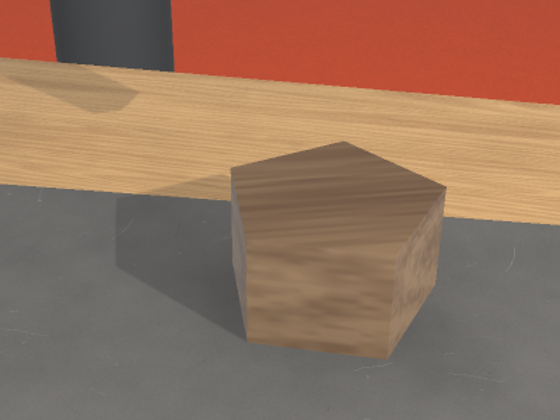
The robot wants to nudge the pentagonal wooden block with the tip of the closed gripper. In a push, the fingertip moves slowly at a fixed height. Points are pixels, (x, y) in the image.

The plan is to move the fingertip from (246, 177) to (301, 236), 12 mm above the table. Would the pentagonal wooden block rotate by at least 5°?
No
